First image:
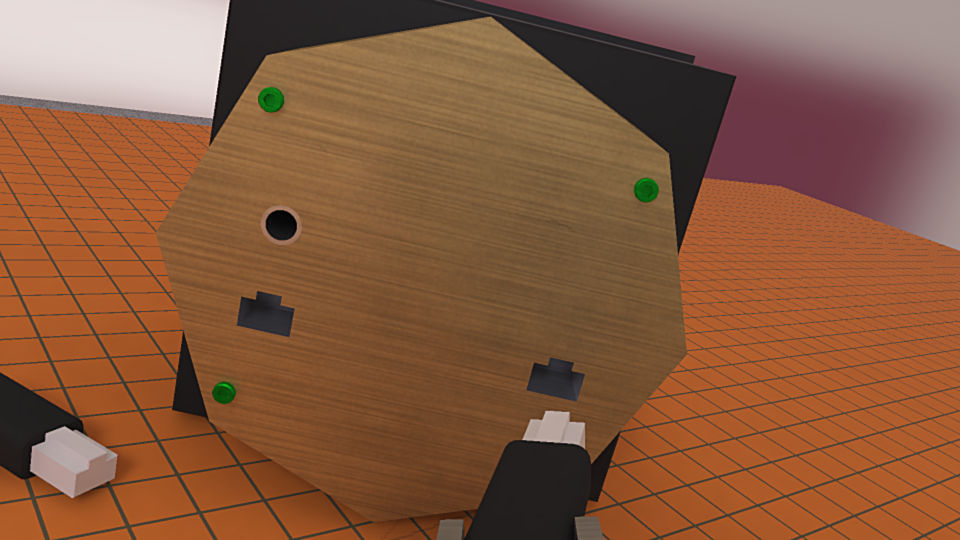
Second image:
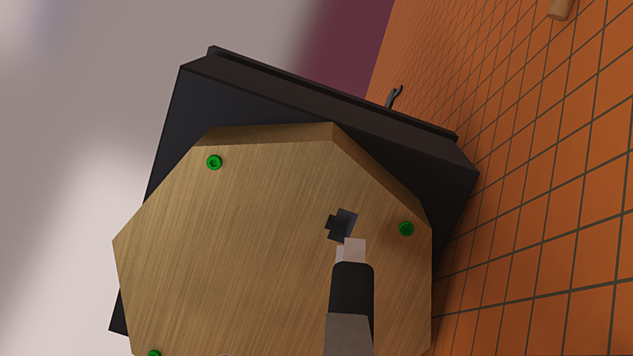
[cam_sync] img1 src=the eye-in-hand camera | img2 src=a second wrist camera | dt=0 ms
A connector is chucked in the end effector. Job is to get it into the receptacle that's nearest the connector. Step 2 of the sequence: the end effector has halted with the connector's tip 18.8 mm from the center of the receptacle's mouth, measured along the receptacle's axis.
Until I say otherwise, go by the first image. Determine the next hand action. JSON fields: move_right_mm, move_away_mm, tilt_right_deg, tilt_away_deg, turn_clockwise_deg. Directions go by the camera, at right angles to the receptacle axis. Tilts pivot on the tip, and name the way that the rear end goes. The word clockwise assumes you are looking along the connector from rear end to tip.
{"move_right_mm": 1.4, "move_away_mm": -3.3, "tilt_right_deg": 12, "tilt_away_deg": 4, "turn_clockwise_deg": 16}
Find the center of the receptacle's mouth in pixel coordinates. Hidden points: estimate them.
[555, 382]
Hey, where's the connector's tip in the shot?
[558, 434]
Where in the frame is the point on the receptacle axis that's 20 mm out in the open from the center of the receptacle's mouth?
[562, 422]
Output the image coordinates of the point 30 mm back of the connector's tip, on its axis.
[534, 508]
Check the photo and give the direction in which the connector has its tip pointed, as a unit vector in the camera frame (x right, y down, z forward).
[0.23, -0.26, 0.94]
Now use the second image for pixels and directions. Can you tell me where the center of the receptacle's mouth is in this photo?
[342, 226]
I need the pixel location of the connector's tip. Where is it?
[353, 252]
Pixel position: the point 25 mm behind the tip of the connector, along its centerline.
[350, 307]
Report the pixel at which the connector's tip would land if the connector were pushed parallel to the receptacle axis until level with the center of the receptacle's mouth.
[352, 229]
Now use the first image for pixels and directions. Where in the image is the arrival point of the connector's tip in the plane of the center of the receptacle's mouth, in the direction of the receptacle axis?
[551, 395]
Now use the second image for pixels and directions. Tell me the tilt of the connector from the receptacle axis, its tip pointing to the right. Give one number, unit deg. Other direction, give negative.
4.2
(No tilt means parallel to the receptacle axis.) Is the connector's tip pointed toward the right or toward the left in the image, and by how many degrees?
Toward the right, 4.2°
